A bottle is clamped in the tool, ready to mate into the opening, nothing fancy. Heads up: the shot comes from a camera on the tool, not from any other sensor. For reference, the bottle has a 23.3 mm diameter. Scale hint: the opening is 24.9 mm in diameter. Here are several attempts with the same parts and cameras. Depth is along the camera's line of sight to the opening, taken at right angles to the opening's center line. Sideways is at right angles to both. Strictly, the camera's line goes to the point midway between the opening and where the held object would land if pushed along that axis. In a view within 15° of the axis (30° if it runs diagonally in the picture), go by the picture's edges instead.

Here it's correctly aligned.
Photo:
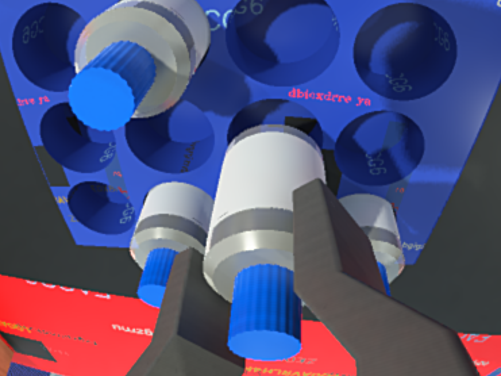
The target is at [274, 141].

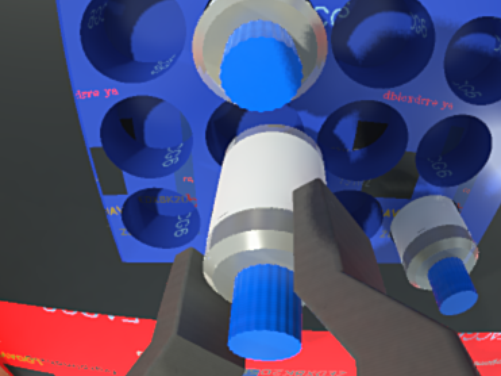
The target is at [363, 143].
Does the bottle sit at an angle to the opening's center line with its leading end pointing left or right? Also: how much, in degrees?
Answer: 5.0° right

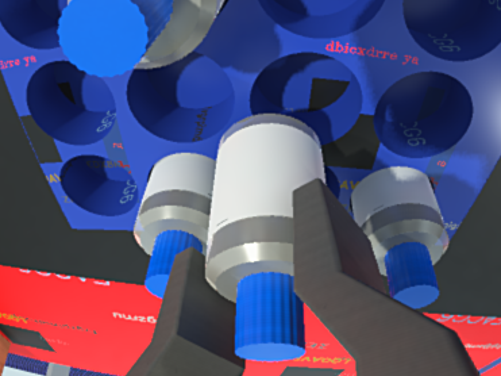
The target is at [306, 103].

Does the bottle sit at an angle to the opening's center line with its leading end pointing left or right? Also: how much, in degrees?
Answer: 1.1° left

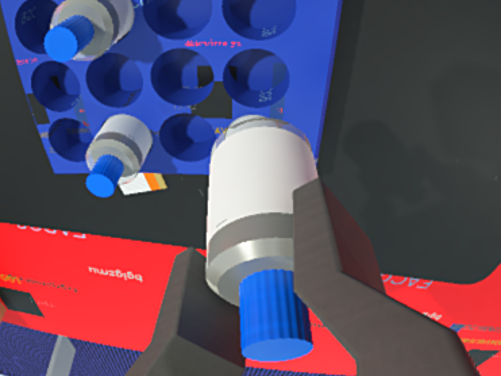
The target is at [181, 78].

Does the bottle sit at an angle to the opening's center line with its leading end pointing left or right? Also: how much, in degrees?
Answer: 7.7° left

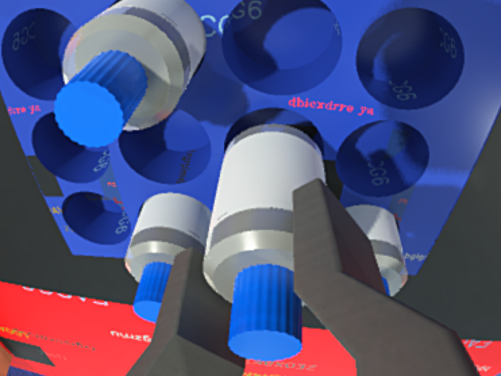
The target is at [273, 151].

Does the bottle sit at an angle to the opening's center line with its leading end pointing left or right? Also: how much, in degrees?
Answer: 0.2° left

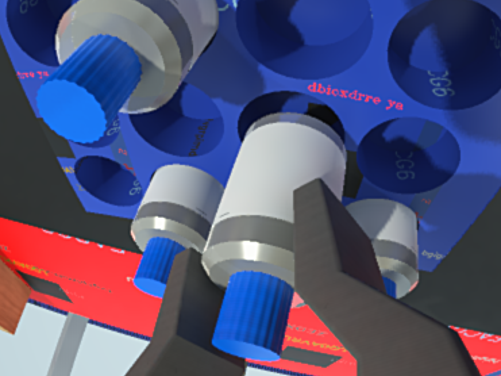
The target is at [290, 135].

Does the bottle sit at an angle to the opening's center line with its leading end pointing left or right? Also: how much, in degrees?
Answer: 1.8° right

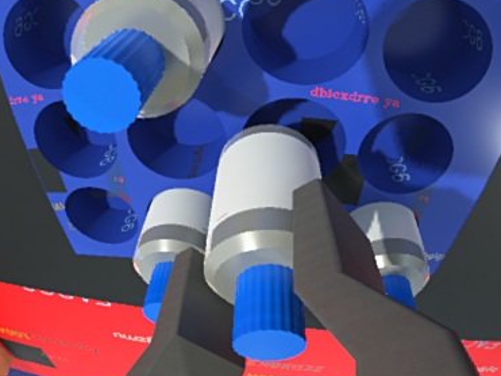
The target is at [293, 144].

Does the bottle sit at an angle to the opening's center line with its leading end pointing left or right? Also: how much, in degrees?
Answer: 2.4° left

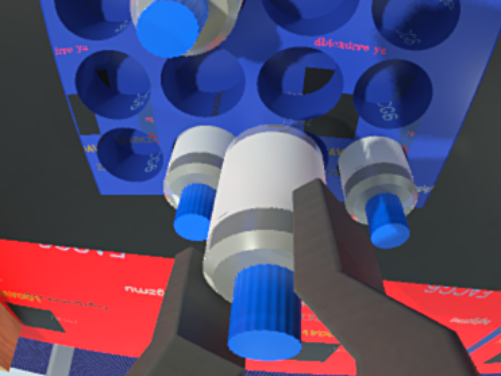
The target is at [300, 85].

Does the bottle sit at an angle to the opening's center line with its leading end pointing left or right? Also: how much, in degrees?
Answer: 1.2° right
